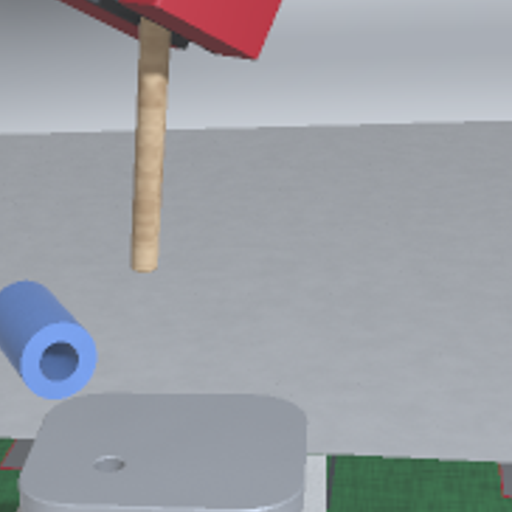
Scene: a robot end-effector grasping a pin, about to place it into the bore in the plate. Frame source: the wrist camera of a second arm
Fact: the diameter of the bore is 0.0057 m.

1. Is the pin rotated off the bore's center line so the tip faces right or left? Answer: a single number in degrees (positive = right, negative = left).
-4
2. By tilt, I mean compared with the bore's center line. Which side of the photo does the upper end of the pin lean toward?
The right.
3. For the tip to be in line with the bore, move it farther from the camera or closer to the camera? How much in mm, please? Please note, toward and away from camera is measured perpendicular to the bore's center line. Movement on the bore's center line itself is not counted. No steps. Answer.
closer, 5 mm
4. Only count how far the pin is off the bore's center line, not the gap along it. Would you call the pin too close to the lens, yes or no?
No
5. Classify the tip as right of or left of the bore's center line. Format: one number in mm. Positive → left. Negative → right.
-7
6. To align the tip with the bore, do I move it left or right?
left
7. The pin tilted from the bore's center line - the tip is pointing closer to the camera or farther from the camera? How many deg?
farther, 4°
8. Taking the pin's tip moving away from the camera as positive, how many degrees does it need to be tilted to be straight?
-4°
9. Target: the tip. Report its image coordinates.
(143, 267)
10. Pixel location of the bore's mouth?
(109, 464)
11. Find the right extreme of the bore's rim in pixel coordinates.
(124, 463)
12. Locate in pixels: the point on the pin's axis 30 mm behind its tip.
(153, 78)
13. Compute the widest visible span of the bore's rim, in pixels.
30 px
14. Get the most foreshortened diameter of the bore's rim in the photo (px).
14 px
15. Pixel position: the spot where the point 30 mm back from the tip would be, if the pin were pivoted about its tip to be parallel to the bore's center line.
(140, 76)
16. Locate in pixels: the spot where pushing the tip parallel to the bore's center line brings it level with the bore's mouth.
(147, 450)
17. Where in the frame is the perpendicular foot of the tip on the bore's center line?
(101, 280)
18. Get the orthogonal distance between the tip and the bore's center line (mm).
9 mm
